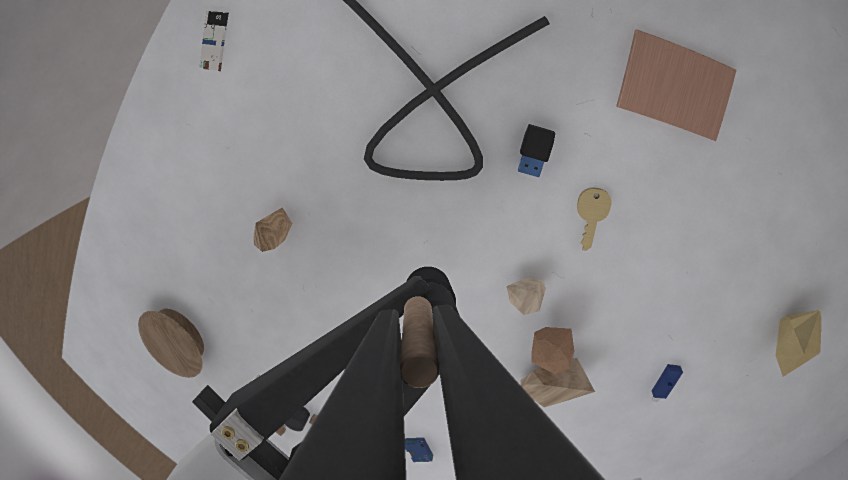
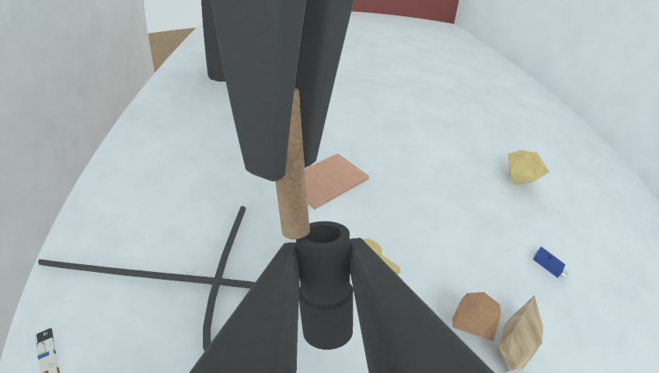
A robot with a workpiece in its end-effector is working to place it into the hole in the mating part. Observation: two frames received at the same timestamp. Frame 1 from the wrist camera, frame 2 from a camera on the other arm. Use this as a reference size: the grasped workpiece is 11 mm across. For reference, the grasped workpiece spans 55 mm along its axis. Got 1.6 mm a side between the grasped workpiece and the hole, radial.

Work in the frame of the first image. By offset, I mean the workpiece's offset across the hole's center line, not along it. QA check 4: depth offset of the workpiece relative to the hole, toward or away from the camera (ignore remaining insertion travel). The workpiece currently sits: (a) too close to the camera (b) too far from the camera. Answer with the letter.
a

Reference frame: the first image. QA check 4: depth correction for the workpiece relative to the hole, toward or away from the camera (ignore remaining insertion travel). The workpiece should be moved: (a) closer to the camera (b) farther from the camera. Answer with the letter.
b

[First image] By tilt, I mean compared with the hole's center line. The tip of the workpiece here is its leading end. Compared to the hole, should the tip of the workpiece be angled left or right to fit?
Left.

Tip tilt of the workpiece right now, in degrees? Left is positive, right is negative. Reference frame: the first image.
-2°

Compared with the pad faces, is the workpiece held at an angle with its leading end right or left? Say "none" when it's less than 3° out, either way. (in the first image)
none

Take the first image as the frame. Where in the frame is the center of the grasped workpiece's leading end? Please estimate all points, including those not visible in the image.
(417, 309)

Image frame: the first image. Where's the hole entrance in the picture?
(435, 325)

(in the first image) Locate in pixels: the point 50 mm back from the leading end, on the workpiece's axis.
(419, 364)

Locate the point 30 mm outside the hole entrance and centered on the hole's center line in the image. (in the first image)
(442, 355)

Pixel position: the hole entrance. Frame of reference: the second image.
(322, 233)

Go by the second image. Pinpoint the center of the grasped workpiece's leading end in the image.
(296, 232)

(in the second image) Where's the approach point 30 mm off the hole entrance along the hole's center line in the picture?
(319, 160)

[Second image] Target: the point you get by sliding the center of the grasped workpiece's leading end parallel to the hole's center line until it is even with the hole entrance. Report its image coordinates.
(296, 235)

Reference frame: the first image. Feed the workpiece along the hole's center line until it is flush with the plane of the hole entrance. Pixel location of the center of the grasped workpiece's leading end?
(417, 308)
